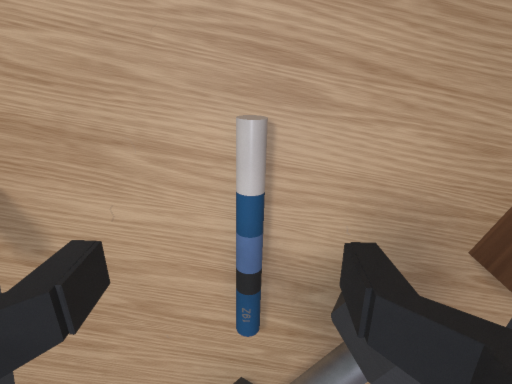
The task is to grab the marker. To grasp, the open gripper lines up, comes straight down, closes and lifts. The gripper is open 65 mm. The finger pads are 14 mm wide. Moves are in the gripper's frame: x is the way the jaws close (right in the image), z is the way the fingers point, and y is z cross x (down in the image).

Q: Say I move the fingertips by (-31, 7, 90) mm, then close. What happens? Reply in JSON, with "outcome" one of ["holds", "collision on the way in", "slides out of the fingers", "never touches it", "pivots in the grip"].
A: {"outcome": "collision on the way in"}
